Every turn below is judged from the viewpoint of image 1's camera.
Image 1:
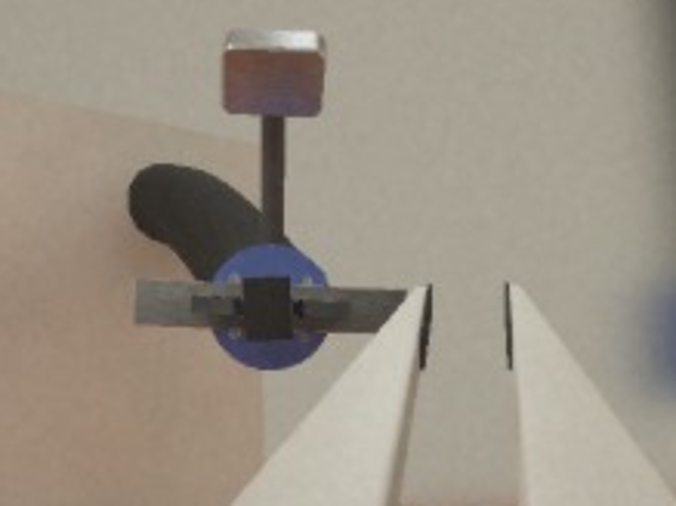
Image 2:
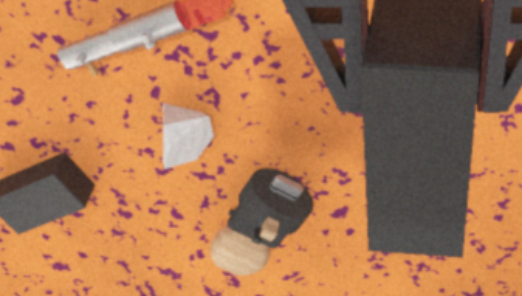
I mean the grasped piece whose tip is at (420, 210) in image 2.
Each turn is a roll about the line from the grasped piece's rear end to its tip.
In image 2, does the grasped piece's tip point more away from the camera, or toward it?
Away

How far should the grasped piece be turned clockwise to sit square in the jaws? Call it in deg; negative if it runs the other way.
5
